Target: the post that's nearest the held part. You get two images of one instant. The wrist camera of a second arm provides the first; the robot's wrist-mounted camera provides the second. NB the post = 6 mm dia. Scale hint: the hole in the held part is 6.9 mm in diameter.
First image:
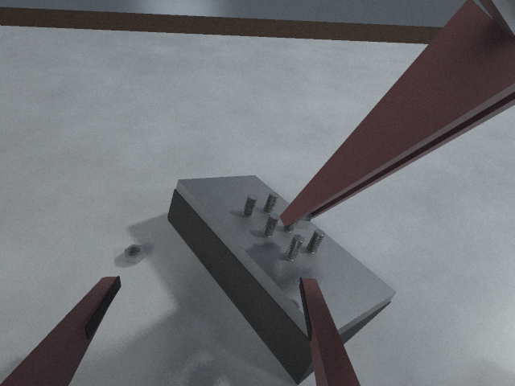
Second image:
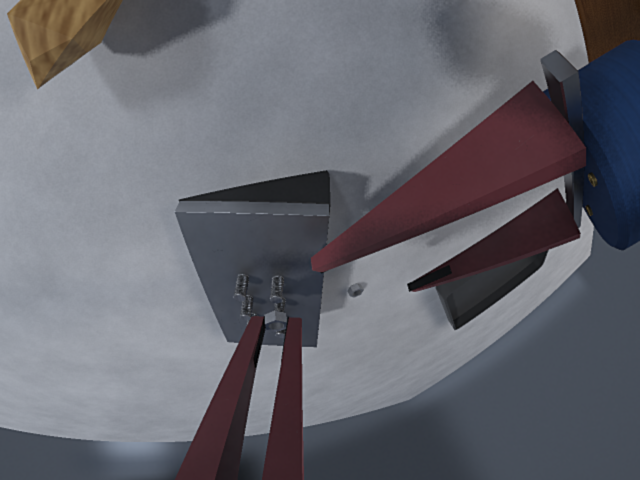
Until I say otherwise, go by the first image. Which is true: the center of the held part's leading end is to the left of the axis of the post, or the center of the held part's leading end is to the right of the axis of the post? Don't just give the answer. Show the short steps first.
Leading end at (298, 222), post at (299, 237)
Gap along the axis ≈ 6.4 mm
Pushed straight on, it lands at (294, 233)
Its miss has a component of 7.0 px left
Scale that way ≈ 2.06 px/mm
Offset = 7.0 / 2.06 = 3.4 mm
=> Left

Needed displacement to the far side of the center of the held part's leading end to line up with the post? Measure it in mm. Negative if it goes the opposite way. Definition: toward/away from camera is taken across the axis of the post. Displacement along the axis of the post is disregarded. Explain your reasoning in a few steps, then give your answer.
The first image: leading end at (298, 222), post at (299, 237)
The second image: leading end at (275, 316), post at (275, 300)
Let g be the gap along the axis, d the offset away from the first image's camera, and s the offset to the right in the first image
s ≈ -3.4 mm
In the first image it looks 6.4 mm out along the axis: 0.87 g + 0.5 d + 0.01 s = 6.4
In the second image it looks 0.6 mm across the axis (right is positive): -0.8 d - 0.61 s = 0.6
Solving: g = 6.3 mm, d = 1.8 mm
=> -1.8
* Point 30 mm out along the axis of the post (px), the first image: (324, 185)
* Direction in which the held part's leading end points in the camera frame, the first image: [-0.22, 0.82, 0.53]
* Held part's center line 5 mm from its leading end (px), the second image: (276, 325)
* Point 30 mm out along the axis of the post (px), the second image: (270, 361)
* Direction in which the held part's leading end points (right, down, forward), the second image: [-0.14, -0.71, 0.69]
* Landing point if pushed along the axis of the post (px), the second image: (276, 304)

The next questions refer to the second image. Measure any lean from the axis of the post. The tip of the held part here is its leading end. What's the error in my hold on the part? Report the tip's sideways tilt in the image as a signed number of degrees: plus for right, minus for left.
-8°

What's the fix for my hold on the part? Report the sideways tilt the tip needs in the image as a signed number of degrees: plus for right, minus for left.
8°
